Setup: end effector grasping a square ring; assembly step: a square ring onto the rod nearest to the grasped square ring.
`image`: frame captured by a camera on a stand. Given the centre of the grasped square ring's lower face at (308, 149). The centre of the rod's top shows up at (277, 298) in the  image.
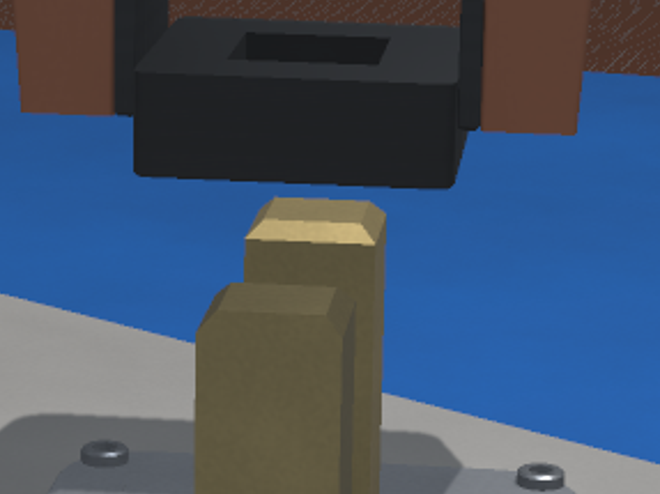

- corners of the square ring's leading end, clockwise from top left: (178, 111), (471, 123), (453, 191), (130, 177)
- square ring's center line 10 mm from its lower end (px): (310, 59)
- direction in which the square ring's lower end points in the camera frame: [-0.02, 0.97, 0.22]
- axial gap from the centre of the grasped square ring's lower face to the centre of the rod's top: 15 mm
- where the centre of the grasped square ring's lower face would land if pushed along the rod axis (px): (305, 285)

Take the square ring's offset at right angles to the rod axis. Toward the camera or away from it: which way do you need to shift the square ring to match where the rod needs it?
Toward

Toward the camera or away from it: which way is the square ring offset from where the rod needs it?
Away
